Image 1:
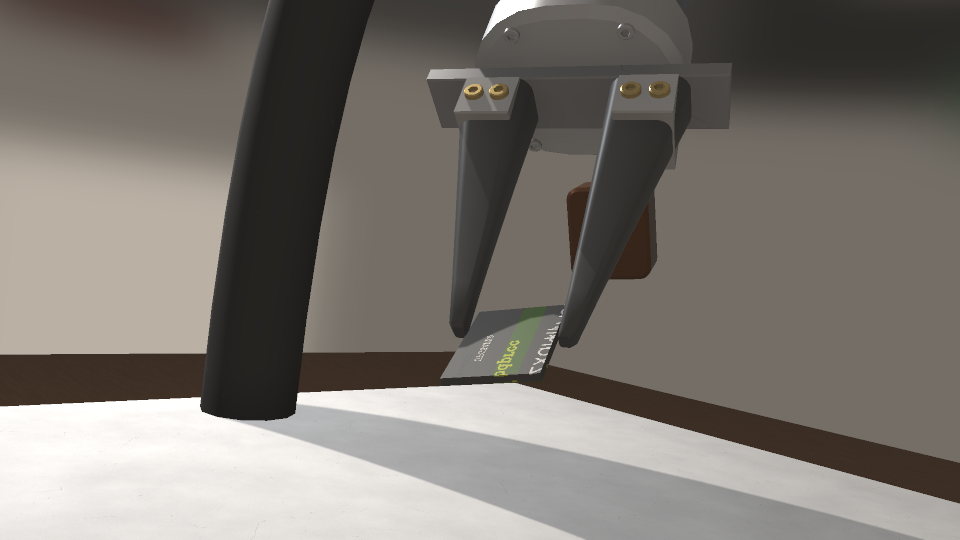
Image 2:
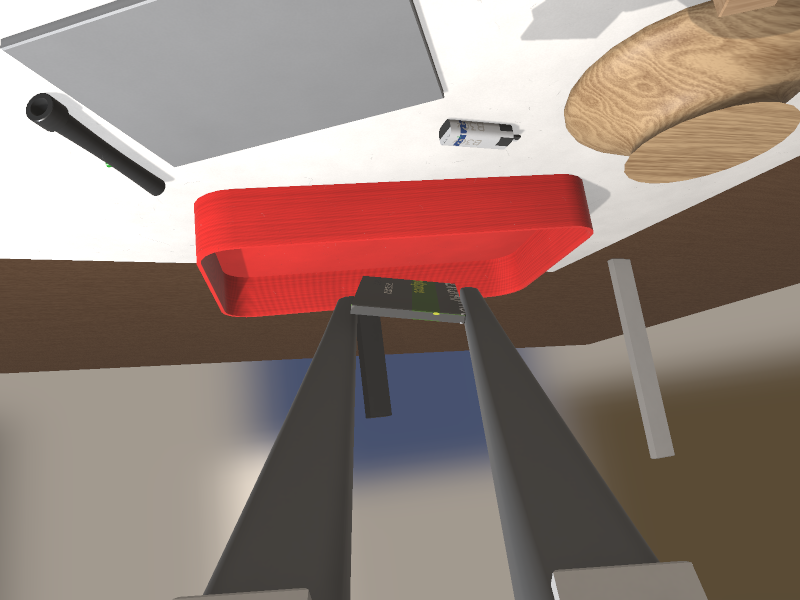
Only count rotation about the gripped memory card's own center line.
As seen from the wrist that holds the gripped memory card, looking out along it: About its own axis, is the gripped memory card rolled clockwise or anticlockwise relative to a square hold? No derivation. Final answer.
Clockwise
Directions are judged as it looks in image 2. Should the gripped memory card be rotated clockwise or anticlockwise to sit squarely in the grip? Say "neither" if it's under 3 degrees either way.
Anticlockwise
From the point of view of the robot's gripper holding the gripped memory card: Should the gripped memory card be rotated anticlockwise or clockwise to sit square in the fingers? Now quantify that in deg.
9.4 degrees anticlockwise
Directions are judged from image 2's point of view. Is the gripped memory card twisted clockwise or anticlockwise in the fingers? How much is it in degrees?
9.4 degrees clockwise
